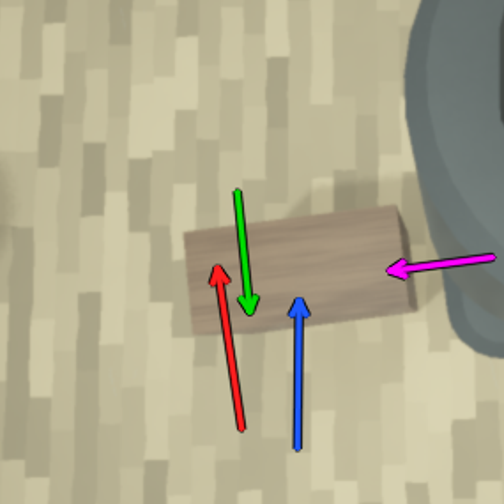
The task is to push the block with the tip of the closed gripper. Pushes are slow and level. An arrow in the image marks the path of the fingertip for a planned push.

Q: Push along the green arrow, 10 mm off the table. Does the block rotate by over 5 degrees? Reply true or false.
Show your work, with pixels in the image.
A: The push goes from [237, 191] to [249, 311].
In the image, it goes mostly down.
The center of mass is at [316, 277]. Projected to the push's height, it's at [327, 281].
The push's line passes left of the center of mass.
Pushing down, left of the center of mass, turns it counterclockwise.
Answer: true
